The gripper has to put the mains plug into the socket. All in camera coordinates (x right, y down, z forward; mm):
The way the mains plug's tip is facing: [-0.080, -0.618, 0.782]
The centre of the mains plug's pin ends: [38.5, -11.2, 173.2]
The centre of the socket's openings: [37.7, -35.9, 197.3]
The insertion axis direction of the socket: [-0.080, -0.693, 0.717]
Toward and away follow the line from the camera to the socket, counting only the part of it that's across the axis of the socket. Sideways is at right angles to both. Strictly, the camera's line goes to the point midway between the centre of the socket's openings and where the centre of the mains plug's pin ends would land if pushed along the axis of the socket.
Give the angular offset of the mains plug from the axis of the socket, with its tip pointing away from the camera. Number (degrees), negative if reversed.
5

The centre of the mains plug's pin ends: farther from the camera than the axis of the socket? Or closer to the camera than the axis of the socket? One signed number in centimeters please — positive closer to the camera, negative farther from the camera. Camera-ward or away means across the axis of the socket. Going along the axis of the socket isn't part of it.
-0.01

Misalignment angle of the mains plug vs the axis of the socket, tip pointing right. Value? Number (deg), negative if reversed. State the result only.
-2

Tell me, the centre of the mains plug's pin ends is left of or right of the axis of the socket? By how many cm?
0.22 cm left
